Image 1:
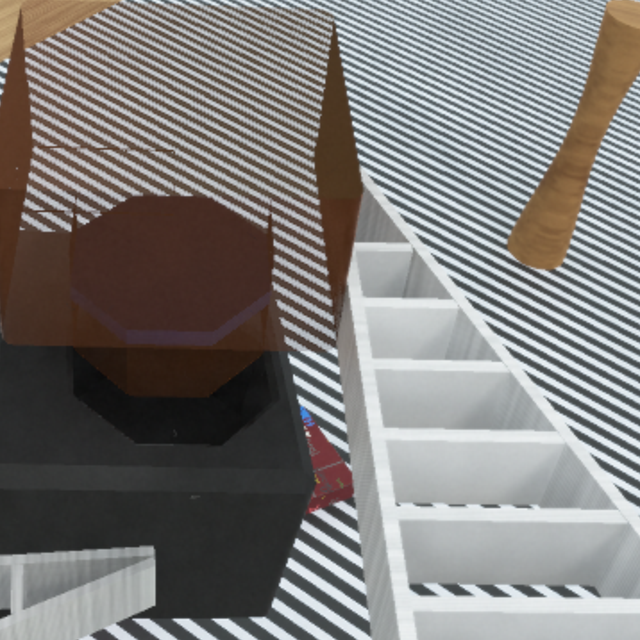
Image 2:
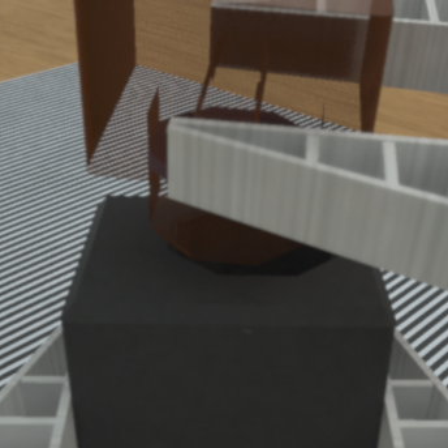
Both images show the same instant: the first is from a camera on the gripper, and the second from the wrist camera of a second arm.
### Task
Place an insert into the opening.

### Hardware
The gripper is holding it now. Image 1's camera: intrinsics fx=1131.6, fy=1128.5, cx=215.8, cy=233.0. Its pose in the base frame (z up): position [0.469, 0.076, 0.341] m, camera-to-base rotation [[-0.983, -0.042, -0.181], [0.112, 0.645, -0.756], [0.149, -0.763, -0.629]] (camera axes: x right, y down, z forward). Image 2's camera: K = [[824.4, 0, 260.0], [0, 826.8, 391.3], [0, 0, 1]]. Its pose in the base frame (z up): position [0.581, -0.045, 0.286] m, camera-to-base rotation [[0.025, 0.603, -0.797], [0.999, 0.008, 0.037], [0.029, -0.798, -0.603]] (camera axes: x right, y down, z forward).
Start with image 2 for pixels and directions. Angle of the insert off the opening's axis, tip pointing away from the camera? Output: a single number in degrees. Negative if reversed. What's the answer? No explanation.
7.4

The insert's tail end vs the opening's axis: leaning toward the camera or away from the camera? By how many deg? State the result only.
toward, 7.4°

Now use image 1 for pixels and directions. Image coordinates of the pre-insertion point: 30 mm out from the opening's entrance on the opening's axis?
(205, 209)

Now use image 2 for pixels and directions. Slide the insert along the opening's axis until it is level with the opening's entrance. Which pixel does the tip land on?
(232, 235)

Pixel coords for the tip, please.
(232, 221)

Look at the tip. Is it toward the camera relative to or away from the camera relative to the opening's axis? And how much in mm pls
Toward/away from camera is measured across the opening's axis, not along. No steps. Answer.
toward, 1 mm

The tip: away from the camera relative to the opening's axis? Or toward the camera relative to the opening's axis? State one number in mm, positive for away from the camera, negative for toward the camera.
-1

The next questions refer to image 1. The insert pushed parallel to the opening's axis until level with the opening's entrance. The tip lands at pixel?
(166, 342)

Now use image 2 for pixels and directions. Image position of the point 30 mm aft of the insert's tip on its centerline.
(241, 52)

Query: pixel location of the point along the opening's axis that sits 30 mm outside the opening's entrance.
(261, 63)

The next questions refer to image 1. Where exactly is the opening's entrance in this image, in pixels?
(172, 362)

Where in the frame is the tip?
(169, 329)

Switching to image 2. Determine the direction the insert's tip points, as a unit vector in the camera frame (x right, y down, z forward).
[-0.07, 0.73, 0.68]

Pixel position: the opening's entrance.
(256, 234)

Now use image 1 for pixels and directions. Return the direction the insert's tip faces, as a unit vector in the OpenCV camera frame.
[-0.05, 0.74, 0.67]

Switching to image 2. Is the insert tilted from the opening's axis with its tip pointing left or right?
left

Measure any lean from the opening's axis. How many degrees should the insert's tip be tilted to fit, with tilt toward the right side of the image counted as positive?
2.2°

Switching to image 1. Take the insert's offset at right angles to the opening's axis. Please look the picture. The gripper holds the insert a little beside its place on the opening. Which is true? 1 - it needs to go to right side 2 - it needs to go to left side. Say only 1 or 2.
1

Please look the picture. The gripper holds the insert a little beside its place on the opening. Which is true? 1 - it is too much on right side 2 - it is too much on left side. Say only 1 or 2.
2
